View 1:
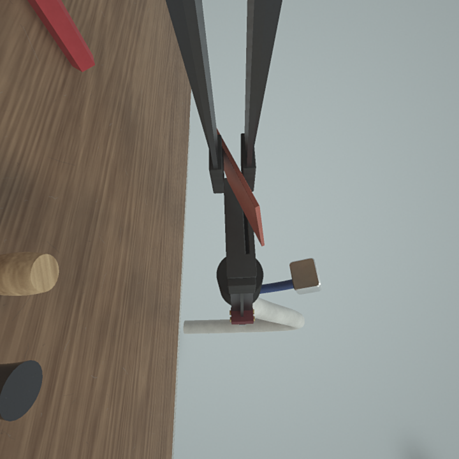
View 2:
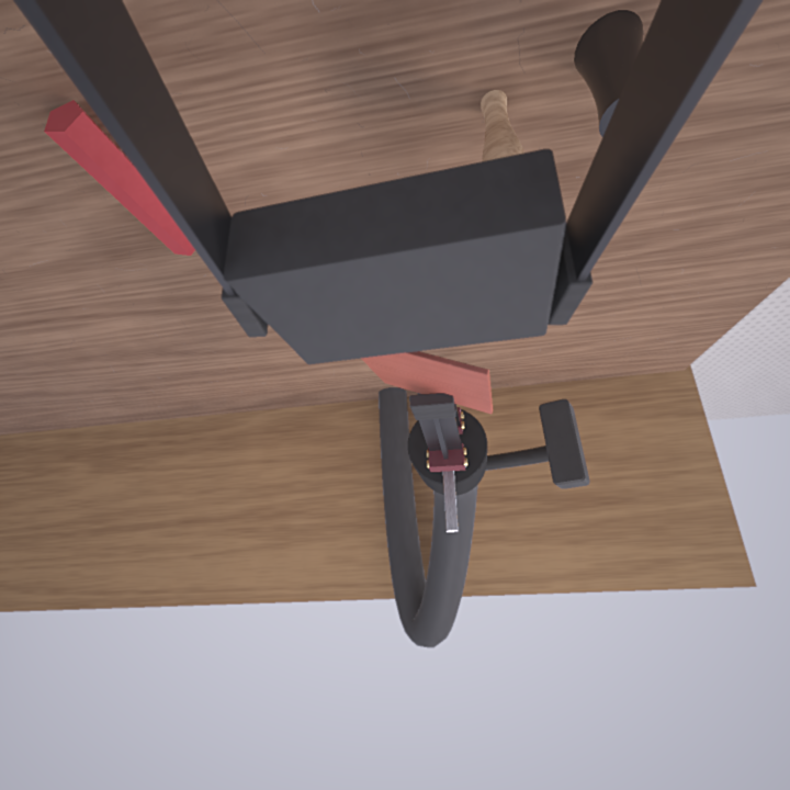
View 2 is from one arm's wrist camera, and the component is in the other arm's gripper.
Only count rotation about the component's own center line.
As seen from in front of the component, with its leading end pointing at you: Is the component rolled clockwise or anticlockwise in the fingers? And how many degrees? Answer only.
Clockwise, 22.4°

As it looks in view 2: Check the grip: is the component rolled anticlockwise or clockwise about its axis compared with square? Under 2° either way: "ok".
Clockwise

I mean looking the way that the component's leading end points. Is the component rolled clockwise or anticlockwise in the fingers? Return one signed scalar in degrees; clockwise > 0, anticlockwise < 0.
-22.4
